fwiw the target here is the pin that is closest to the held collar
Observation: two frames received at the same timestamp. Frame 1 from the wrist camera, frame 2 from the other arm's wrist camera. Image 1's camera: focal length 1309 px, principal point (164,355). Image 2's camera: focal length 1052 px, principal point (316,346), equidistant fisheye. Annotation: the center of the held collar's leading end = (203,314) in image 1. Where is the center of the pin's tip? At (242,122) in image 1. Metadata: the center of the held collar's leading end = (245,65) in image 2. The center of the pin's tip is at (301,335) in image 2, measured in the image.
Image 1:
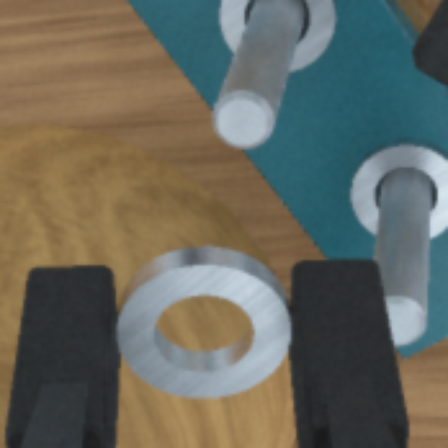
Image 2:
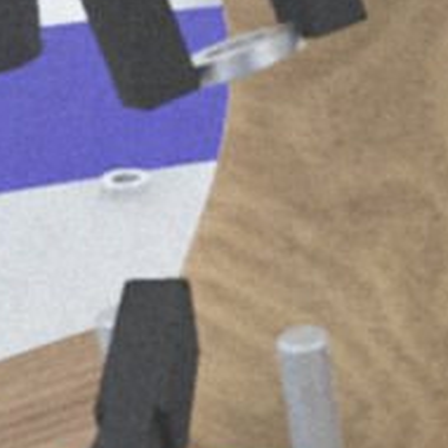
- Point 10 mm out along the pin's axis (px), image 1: (233,149)
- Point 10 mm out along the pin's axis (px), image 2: (295,287)
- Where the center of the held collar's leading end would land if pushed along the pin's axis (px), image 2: (284,332)
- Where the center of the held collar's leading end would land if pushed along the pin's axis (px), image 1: (255,142)
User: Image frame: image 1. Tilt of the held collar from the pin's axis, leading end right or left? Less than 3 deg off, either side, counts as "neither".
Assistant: Left
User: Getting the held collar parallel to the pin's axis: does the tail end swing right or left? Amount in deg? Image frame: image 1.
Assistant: Left, 12 deg
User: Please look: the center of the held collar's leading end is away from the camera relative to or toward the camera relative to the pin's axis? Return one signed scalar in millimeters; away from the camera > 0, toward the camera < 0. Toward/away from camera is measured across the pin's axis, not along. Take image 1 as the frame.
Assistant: 2.5
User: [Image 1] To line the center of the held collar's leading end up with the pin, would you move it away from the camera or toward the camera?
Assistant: Toward
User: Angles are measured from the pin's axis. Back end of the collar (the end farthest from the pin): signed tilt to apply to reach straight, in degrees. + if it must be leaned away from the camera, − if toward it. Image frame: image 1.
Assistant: -4°
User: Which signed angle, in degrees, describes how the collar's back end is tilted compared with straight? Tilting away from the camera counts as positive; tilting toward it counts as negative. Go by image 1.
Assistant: +4°
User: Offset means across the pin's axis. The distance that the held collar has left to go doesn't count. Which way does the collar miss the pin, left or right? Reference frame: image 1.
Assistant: right
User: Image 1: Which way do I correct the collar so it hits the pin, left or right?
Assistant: left
